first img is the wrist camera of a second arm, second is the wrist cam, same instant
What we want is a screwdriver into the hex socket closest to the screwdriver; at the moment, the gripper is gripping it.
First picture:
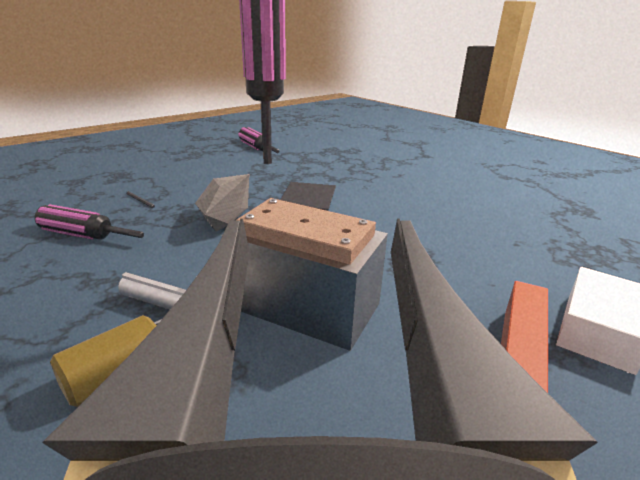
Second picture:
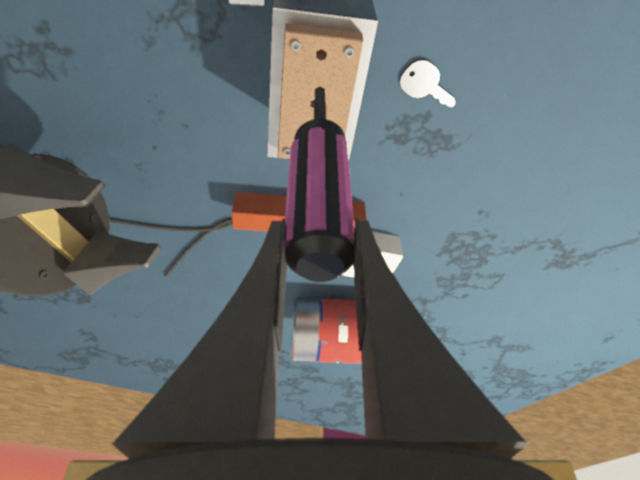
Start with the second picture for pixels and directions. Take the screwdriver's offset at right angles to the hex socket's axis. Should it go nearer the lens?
Yes
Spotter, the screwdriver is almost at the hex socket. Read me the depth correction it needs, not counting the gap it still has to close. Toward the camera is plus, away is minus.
+2 mm
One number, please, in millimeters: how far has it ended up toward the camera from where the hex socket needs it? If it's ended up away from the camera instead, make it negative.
-2 mm
